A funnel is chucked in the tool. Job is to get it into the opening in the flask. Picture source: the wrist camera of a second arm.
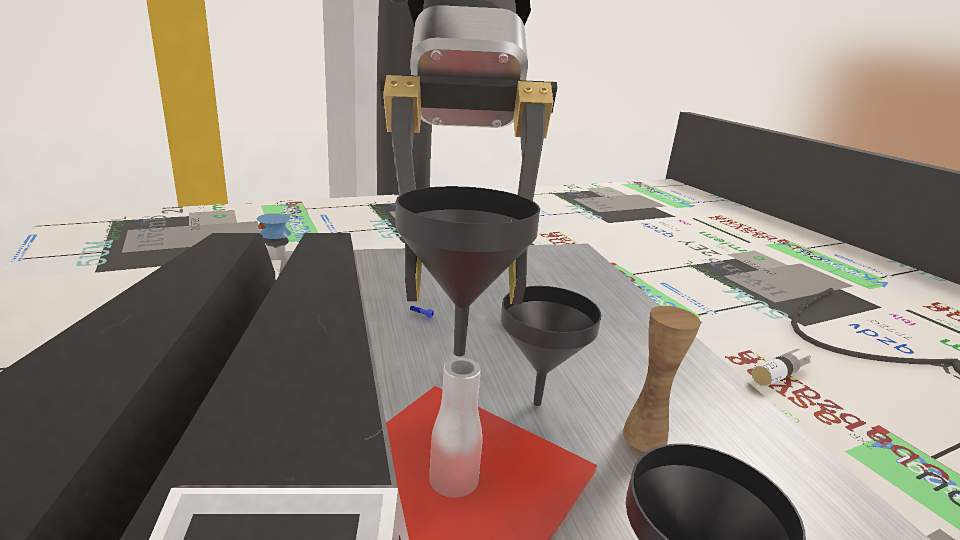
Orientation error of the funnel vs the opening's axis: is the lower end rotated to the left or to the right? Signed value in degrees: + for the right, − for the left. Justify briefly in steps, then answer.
Lower end at (459, 353)
50 mm back along its center line: (466, 241)
If it were straight, that would be at (467, 243)
The difference has a component of 1.3 px to the left
At about 2.58 px/mm, that's 1.3 / 2.58 = 0.5 mm
Its top leans asin(0.5 / 50) = 1° that way, so its lower end points to the right
=> 1
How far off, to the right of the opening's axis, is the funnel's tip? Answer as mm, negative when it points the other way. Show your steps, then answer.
Lower end at (459, 353), opening at (462, 367)
Gap along the axis ≈ 8.7 mm
Pushed straight in, it lands at (458, 370)
Its miss has a component of 4.1 px to the left
Scale that way ≈ 2.31 px/mm
Offset = 4.1 / 2.31 = 1.8 mm
=> -1.8
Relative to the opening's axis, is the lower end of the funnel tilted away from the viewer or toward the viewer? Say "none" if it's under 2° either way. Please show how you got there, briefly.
Lower end at (459, 353)
50 mm back along its center line: (466, 241)
If it were straight, that would be at (467, 243)
The difference has a component of 2.1 px away from the viewer
At about 0.93 px/mm, that's 2.1 / 0.93 = 2.3 mm
Its top leans asin(2.3 / 50) = 3° that way, so its lower end points toward the viewer
=> Toward
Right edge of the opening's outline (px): (474, 368)
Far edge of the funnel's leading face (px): (459, 350)
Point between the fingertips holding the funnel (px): (465, 291)
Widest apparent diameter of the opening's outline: 25 px
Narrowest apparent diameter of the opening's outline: 14 px
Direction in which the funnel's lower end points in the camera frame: [-0.07, 0.93, 0.37]
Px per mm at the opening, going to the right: 2.3
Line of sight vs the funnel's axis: 60°
